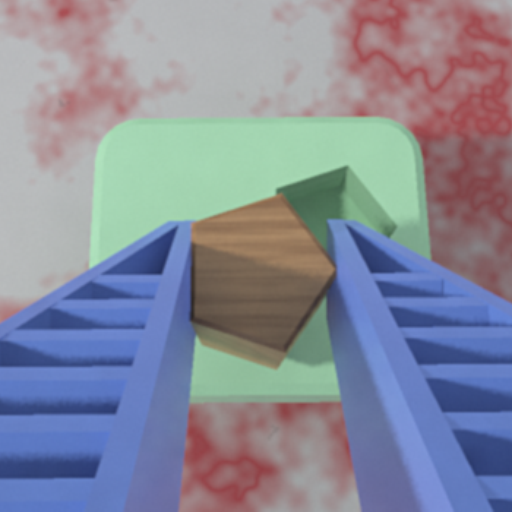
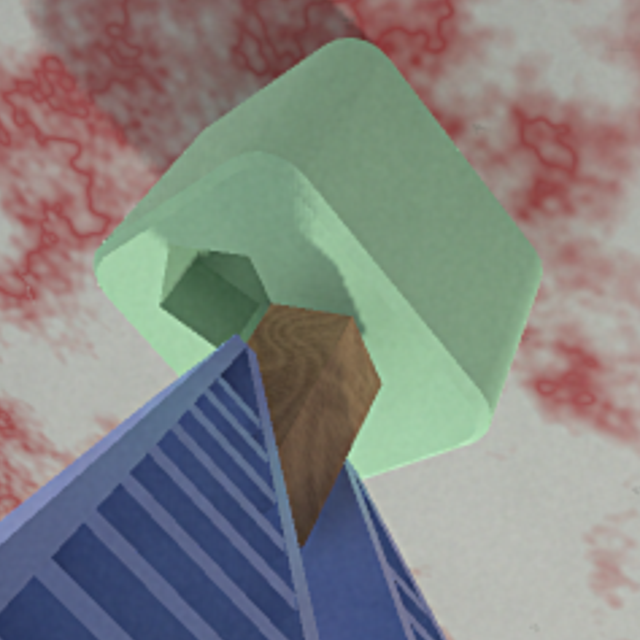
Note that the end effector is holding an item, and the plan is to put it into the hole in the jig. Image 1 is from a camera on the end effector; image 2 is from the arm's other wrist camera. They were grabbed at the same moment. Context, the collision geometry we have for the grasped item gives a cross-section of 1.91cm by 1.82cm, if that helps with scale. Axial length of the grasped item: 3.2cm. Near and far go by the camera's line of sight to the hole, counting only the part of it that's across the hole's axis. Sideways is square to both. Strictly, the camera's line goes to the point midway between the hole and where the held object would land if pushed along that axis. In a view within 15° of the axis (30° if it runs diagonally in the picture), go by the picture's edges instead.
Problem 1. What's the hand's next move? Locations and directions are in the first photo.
Move the item 12.4 mm to the right and 13.1 mm toward the top of the picture. Then guide it straight in.
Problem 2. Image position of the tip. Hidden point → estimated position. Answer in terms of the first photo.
(255, 305)
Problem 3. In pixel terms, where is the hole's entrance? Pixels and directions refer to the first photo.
(330, 226)
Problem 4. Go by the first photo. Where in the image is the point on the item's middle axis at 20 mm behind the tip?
(256, 284)
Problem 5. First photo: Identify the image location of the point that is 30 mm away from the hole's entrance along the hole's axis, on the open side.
(350, 178)
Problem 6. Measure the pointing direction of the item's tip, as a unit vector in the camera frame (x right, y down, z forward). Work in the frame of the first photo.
[0.00, 0.37, 0.93]
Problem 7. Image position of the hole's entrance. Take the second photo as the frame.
(216, 299)
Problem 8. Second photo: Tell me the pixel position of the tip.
(318, 352)
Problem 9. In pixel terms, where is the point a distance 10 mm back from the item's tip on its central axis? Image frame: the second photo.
(292, 398)
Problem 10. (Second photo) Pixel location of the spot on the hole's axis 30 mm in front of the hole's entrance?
(121, 433)
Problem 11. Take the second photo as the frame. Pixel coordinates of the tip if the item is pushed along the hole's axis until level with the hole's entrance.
(330, 330)
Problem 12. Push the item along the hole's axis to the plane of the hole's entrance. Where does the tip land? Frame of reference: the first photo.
(255, 309)
